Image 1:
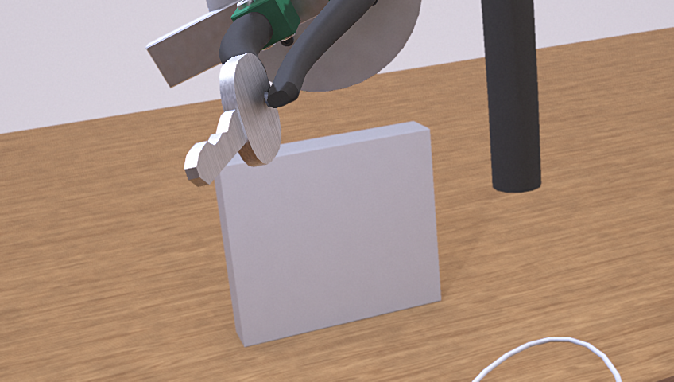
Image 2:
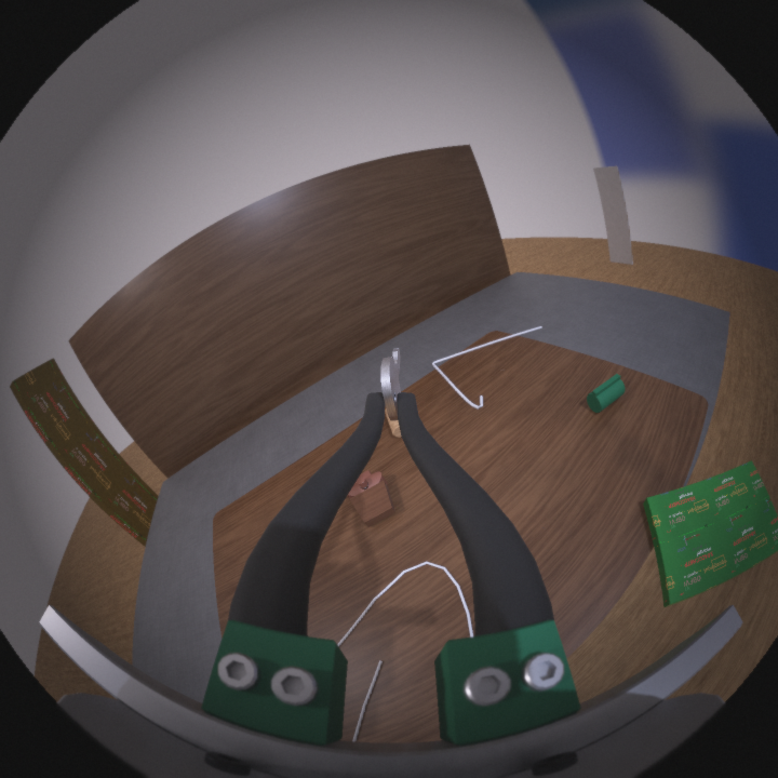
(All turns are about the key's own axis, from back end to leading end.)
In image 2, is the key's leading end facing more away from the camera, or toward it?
away
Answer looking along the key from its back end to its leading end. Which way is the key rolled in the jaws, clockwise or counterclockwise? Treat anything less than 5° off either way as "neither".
counterclockwise
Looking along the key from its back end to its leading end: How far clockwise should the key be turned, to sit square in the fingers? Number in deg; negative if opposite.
+11
